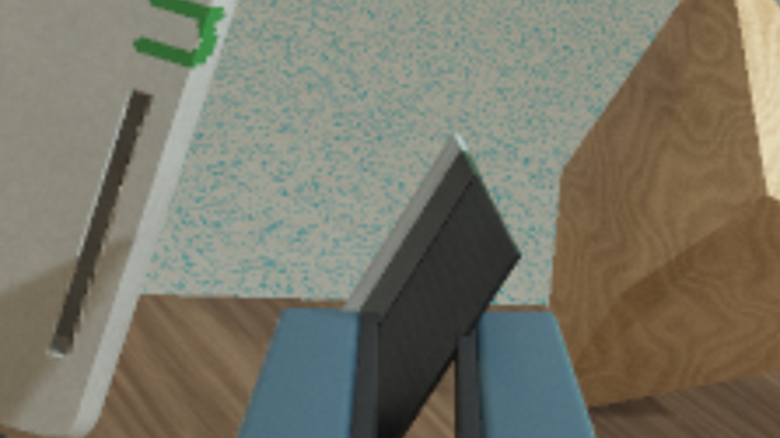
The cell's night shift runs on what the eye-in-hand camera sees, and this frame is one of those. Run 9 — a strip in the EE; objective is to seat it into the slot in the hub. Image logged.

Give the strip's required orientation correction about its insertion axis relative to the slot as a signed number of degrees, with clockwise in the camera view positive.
-12°
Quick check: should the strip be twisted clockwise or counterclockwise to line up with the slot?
counterclockwise
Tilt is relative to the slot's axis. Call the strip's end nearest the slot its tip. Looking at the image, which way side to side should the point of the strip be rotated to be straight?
Right
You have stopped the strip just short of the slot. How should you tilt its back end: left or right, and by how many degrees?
Left, 5°
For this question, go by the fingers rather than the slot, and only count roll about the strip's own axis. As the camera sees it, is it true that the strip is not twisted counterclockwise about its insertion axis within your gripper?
Yes
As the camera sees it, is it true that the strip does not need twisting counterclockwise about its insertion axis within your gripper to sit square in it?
No
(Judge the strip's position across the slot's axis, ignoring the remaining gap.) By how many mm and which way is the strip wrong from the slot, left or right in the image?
26 mm right
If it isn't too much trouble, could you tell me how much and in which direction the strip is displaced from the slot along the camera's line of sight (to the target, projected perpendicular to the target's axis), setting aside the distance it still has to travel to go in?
2 mm toward the camera
